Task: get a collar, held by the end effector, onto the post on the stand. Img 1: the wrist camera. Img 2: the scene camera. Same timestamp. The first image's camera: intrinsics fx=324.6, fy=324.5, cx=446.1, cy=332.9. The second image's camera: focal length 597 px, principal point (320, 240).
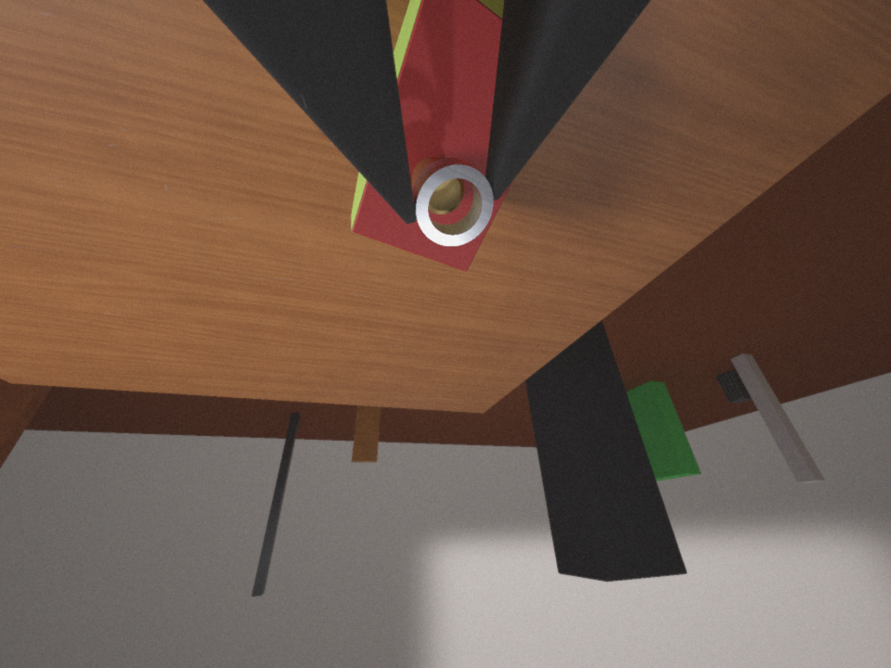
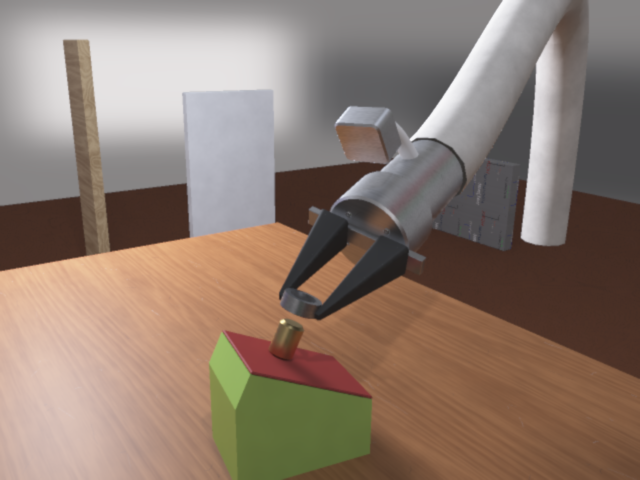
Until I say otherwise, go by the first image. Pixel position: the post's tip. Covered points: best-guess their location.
(443, 192)

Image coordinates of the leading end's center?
(448, 198)

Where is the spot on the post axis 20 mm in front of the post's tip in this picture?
(456, 206)

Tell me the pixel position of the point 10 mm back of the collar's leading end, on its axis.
(455, 208)

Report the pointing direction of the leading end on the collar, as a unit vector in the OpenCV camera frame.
[-0.23, -0.62, 0.75]

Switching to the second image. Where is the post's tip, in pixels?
(293, 323)

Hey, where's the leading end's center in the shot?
(298, 310)

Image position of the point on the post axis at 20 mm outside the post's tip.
(304, 296)

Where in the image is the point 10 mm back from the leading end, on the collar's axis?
(303, 297)

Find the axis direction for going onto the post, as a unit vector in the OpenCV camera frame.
[-0.39, 0.92, 0.11]

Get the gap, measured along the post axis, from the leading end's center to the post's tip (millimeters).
9.5 mm

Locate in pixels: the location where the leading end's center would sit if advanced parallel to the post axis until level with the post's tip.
(292, 322)

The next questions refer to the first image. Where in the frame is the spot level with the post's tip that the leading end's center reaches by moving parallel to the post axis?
(442, 192)

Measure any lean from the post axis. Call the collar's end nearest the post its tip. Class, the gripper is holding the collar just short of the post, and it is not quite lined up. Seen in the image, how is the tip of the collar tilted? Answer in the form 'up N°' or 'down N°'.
up 3°

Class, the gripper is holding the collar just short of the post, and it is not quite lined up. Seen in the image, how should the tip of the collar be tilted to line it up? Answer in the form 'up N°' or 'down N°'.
down 3°
